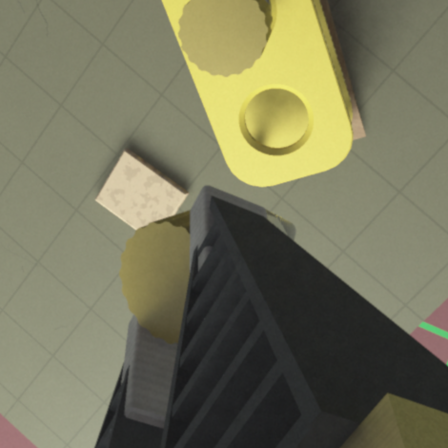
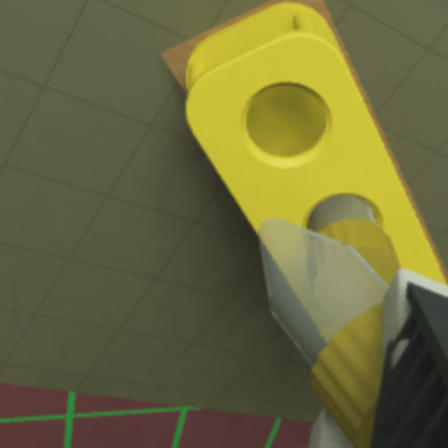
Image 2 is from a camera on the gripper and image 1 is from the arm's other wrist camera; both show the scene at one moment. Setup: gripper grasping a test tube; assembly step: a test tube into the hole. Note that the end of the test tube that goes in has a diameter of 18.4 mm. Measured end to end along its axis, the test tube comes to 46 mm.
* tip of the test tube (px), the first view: [287, 230]
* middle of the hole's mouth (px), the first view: [275, 120]
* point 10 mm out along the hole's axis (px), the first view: [272, 132]
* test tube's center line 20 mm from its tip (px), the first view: [243, 250]
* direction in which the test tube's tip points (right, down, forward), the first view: [0.55, -0.19, 0.81]
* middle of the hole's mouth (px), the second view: [286, 126]
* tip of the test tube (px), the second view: [269, 227]
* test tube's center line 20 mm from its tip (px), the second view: [326, 297]
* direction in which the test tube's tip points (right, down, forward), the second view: [-0.58, -0.65, 0.49]
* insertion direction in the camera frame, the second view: [-0.21, -0.61, 0.77]
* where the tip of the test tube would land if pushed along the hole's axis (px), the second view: [250, 102]
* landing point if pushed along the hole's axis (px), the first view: [301, 143]
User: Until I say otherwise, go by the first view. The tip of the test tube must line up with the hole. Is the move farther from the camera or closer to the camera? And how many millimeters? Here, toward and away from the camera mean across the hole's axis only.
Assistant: 5.5 mm closer
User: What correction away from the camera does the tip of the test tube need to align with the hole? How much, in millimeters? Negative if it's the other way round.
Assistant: -5.5
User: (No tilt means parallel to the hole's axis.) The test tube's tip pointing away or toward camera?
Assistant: away
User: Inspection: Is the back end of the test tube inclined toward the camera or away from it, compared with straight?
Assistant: The back end is inclined 9° toward the camera.
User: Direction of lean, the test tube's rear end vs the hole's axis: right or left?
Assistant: left
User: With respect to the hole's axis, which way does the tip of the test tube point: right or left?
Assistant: right
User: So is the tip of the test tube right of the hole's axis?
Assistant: yes
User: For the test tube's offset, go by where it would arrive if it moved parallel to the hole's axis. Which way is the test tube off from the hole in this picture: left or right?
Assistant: right
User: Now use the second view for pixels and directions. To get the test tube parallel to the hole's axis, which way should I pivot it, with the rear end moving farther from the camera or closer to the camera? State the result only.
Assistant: closer
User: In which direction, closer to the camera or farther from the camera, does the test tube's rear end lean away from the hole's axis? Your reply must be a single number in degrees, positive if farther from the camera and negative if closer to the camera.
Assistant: 15
